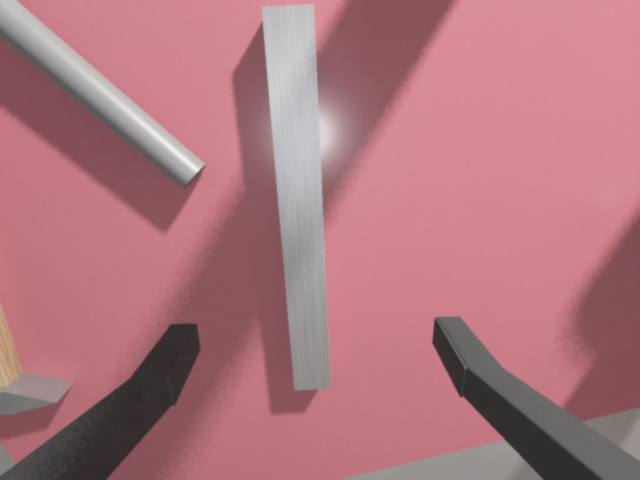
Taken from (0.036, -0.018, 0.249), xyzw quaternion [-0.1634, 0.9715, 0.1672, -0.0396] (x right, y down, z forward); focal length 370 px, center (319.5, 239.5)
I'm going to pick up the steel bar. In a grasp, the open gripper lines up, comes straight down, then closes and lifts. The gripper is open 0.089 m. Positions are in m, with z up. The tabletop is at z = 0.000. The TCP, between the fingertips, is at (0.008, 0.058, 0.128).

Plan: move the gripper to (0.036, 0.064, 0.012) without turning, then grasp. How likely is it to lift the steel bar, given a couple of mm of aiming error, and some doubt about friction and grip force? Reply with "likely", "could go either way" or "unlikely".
likely

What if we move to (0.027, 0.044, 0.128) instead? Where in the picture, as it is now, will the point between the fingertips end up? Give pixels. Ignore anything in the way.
(279, 286)

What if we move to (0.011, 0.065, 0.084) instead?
(305, 292)

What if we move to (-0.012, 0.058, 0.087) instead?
(353, 296)

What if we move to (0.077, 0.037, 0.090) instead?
(182, 201)

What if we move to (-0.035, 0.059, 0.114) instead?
(409, 343)

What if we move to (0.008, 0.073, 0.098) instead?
(305, 322)

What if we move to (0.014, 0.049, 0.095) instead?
(310, 271)
